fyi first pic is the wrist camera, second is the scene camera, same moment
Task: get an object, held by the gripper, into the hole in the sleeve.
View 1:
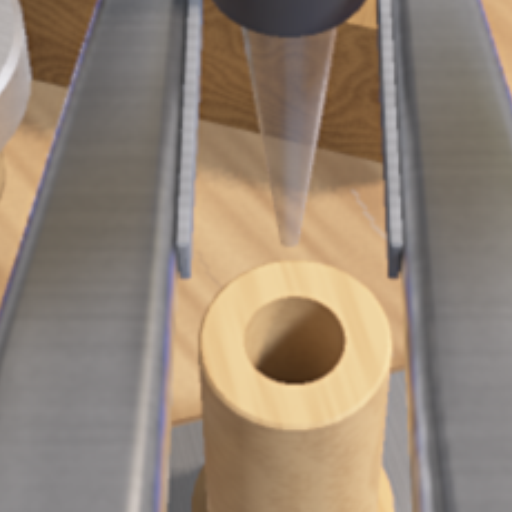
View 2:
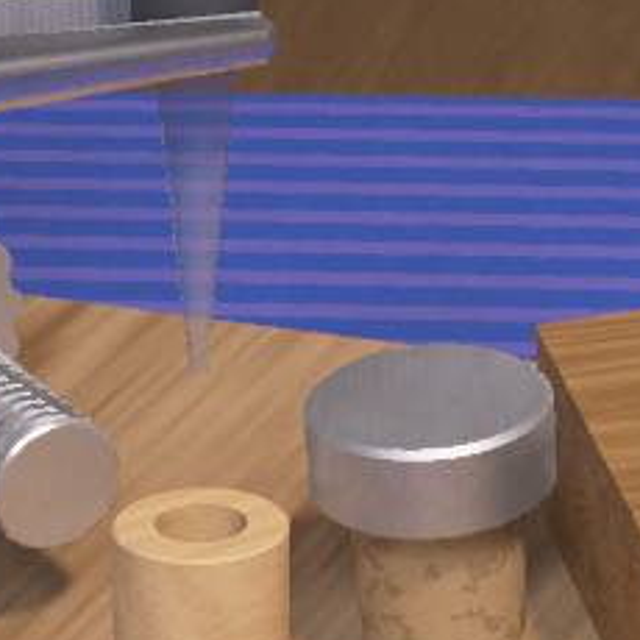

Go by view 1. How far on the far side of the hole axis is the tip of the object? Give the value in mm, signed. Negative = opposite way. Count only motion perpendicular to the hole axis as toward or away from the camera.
0.0
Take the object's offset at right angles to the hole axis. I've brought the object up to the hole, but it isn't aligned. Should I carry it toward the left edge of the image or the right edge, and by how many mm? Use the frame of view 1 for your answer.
The right edge, 0.7 mm
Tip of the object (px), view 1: (289, 239)
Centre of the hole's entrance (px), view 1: (294, 339)
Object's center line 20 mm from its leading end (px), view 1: (289, 110)
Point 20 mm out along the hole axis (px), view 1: (296, 229)
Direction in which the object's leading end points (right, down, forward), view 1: [0.00, 0.67, 0.74]
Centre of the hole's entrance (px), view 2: (201, 522)
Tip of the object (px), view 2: (198, 373)
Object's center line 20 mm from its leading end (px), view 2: (196, 205)
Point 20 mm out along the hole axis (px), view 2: (200, 361)
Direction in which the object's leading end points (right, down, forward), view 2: [-0.06, 0.94, 0.34]
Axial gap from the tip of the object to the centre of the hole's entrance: 18.2 mm
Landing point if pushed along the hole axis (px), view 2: (199, 520)
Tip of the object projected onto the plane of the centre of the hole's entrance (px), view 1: (288, 339)
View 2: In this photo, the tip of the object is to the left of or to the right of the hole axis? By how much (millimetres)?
Left, 0.2 mm
